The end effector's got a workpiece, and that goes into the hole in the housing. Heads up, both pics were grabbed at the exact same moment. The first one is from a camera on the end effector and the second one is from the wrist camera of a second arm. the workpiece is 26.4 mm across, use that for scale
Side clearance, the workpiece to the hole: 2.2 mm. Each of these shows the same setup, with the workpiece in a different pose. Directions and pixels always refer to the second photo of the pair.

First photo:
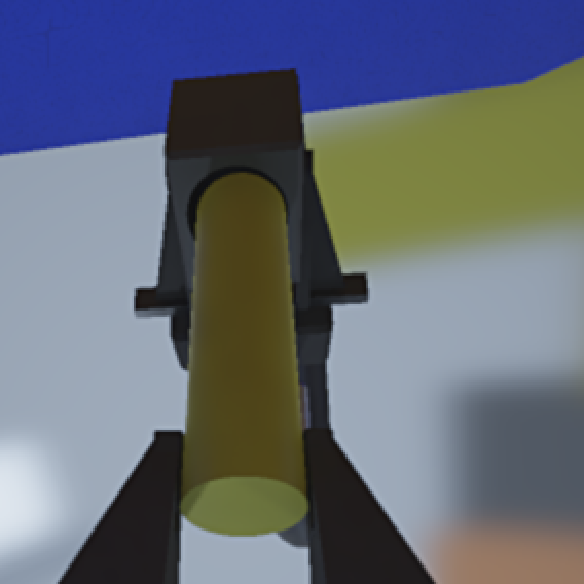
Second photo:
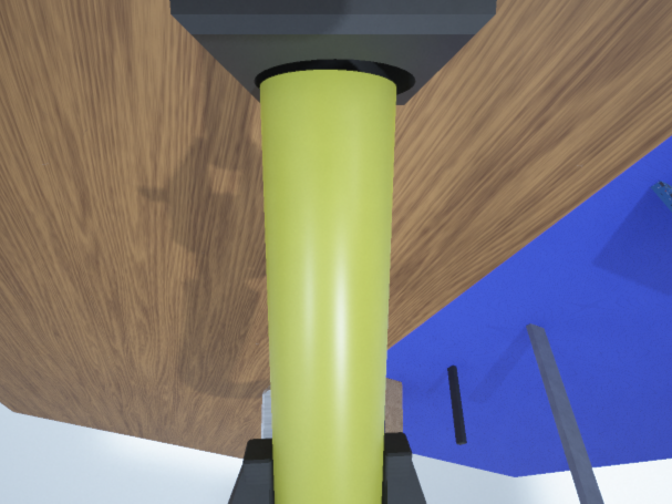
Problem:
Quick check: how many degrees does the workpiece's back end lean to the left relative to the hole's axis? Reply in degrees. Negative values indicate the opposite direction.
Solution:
0.2

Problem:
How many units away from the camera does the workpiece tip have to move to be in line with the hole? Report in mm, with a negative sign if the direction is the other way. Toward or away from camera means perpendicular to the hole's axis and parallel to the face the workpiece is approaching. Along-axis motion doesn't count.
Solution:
-0.4

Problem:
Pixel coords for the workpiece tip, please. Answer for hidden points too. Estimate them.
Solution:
(328, 90)

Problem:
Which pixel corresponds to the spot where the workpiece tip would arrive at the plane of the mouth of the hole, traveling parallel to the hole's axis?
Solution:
(328, 86)

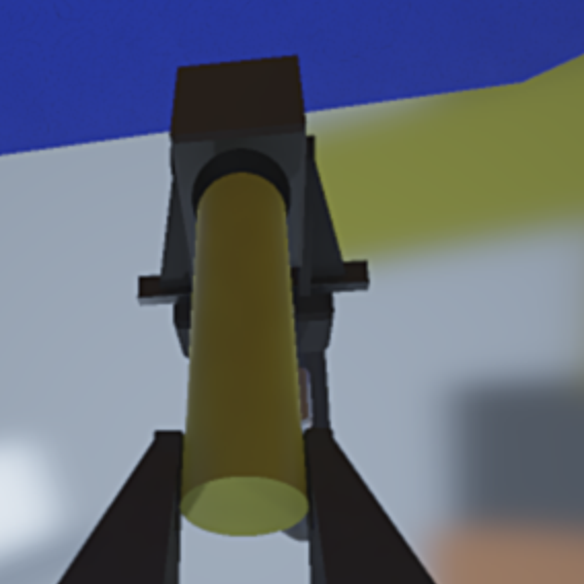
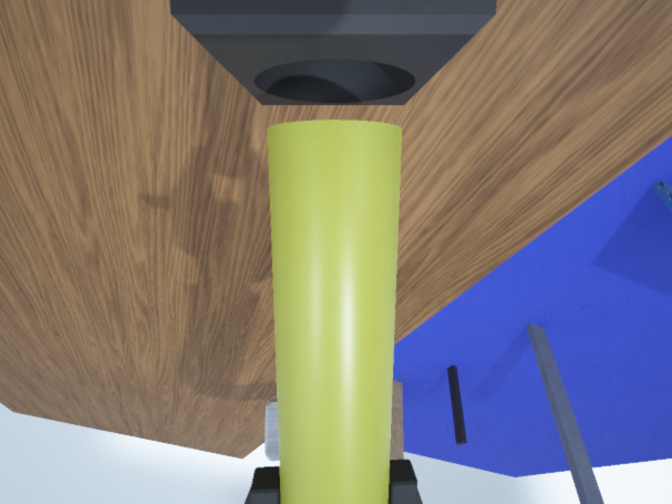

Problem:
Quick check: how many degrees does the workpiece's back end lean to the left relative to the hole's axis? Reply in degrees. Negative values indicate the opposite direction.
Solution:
0.0

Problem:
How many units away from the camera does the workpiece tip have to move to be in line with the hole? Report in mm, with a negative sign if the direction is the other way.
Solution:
0.0

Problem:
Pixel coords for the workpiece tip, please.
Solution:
(334, 130)

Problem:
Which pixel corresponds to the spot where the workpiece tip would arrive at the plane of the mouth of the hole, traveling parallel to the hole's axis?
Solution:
(334, 86)

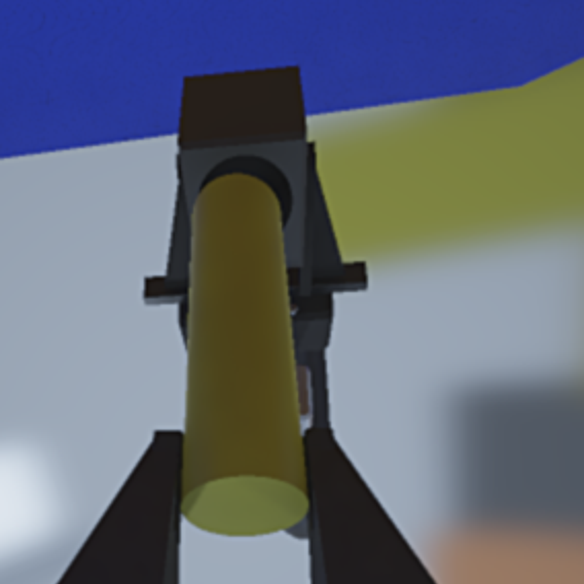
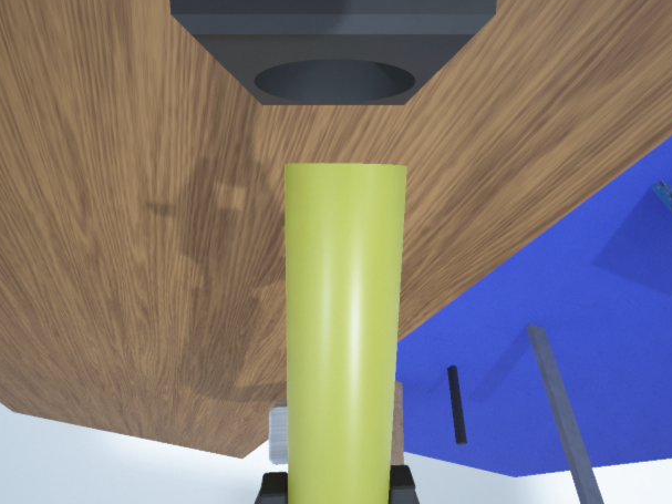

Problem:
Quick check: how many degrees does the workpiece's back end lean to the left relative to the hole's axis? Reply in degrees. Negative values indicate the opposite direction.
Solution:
0.9

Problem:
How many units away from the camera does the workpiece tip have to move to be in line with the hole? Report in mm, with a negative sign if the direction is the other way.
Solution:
-5.2

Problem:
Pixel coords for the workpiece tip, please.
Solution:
(345, 165)

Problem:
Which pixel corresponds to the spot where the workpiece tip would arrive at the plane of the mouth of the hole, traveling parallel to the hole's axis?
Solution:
(345, 92)

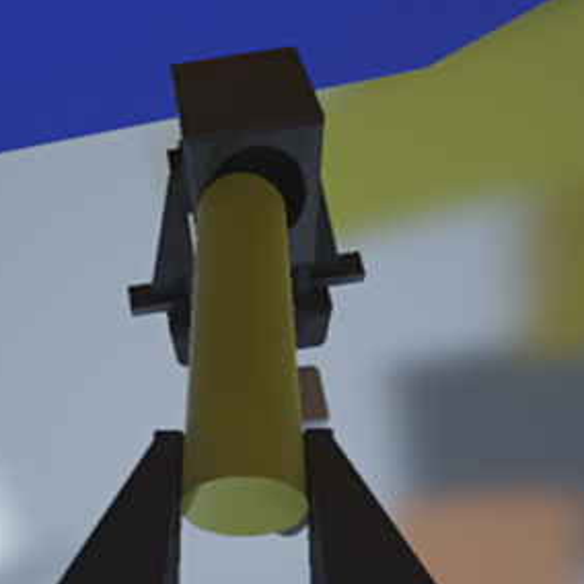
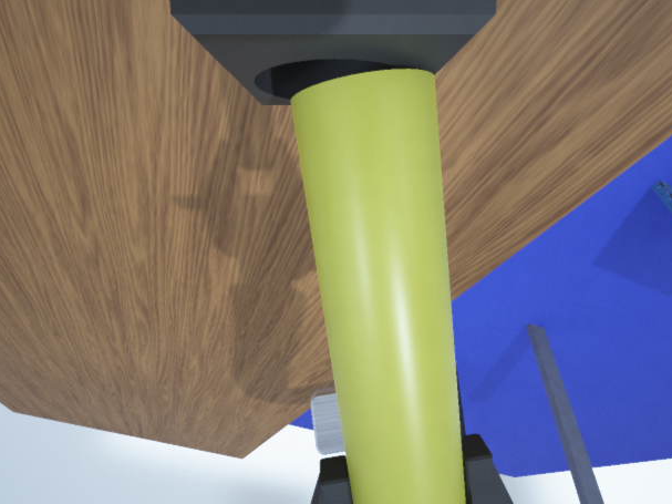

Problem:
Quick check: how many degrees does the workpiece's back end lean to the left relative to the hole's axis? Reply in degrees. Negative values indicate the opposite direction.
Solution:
-7.9

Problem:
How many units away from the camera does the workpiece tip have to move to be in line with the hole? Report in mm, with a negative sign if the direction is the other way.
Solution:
3.2

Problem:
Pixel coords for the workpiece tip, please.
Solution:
(360, 92)

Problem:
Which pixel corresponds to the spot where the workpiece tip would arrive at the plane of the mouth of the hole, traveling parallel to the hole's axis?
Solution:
(361, 81)

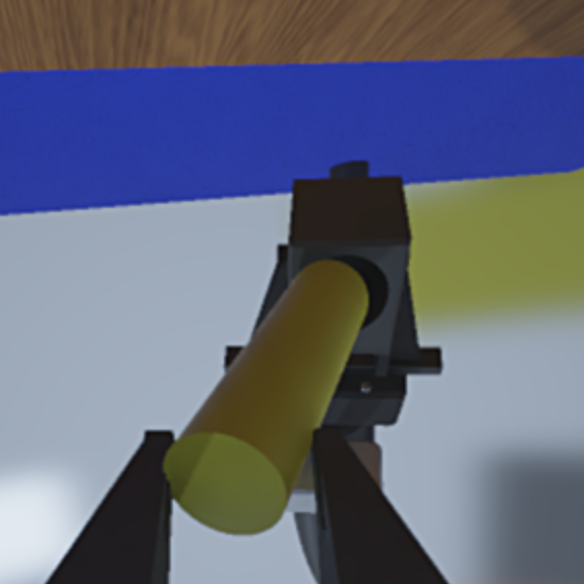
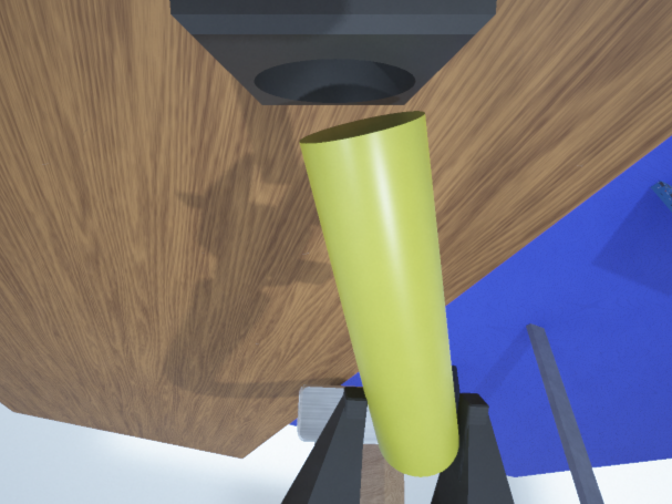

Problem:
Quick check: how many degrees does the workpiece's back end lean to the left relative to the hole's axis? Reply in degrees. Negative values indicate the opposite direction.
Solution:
-12.2

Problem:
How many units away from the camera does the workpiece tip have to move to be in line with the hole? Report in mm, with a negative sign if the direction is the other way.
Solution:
-3.5

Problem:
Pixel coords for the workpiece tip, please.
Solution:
(360, 126)

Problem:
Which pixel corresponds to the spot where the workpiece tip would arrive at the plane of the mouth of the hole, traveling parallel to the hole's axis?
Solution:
(360, 90)

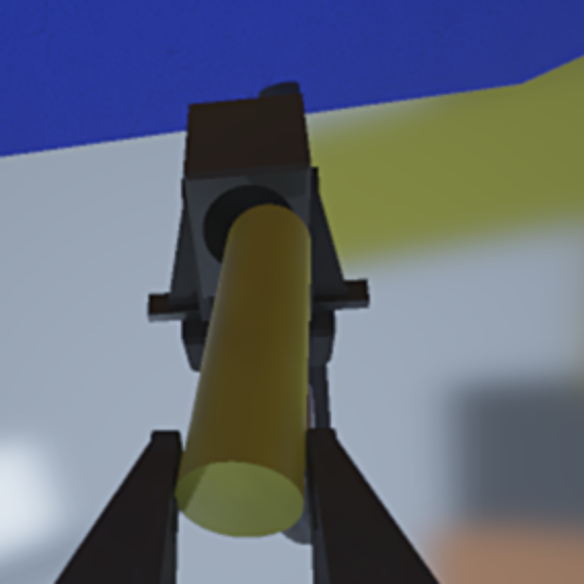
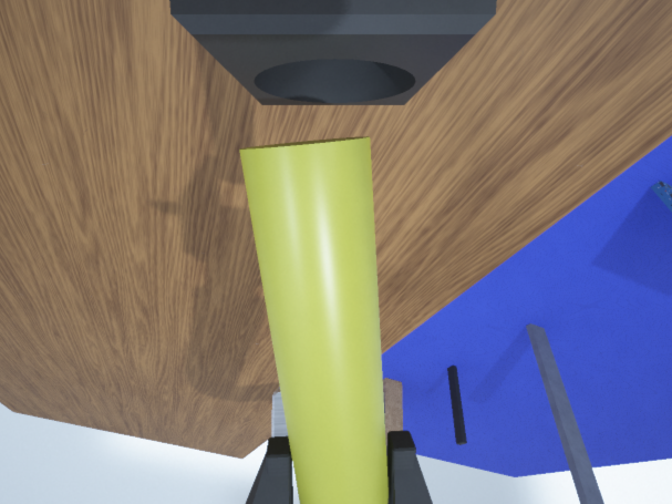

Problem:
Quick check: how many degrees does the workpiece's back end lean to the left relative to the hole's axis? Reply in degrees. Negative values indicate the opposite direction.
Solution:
-5.4

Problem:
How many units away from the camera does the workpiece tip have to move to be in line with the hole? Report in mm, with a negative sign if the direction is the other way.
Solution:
-1.3

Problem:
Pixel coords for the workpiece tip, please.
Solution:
(305, 142)

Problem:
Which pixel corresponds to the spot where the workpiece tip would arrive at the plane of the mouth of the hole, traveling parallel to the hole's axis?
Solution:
(304, 87)
